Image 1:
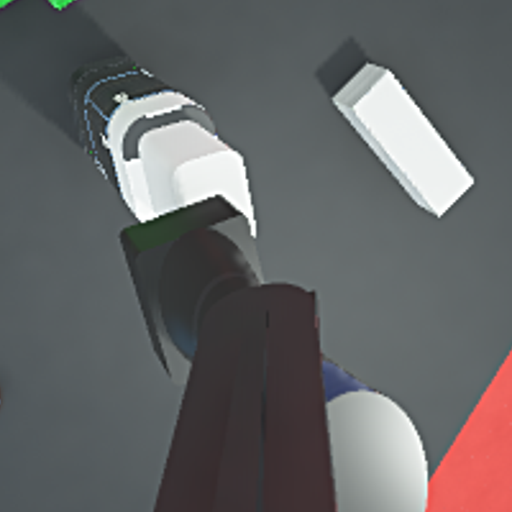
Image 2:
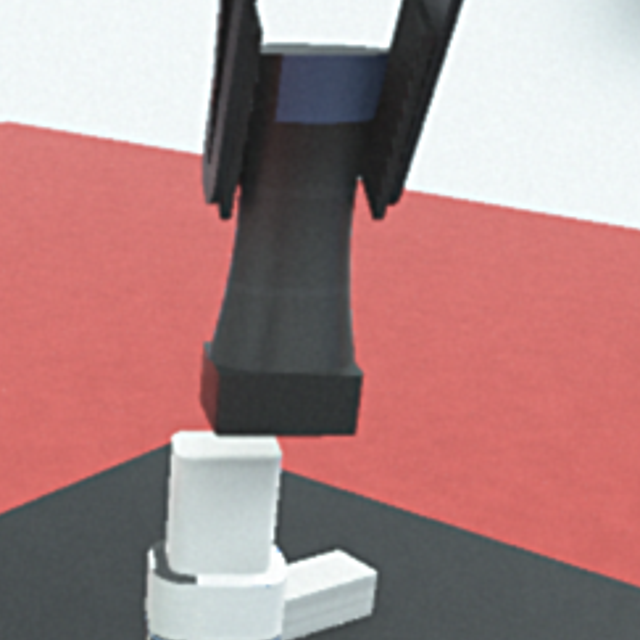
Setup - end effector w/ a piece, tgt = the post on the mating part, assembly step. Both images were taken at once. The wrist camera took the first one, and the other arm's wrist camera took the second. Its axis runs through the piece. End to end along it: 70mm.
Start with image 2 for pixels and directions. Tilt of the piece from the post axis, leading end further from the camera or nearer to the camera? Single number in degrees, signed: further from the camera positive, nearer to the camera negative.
0
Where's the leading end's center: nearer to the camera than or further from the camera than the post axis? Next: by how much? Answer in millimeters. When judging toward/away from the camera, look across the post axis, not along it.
Nearer, 9 mm
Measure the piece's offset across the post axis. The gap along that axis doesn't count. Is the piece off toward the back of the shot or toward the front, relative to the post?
Toward the front
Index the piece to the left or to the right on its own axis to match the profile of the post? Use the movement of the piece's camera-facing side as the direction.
Left
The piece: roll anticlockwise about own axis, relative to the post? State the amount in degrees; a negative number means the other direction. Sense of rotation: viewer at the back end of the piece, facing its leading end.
+3
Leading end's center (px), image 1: (189, 275)
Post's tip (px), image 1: (215, 206)
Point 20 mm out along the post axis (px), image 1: (250, 239)
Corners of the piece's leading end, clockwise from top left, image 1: (116, 230), (223, 191), (254, 315), (155, 356)
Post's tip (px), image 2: (226, 445)
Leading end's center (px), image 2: (275, 418)
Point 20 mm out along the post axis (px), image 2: (233, 354)
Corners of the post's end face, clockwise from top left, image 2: (171, 431), (272, 432), (284, 460), (177, 458)
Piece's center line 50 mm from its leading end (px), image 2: (300, 163)
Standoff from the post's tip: 10 mm
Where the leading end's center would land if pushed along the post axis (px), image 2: (271, 465)
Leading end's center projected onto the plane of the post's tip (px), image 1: (173, 255)
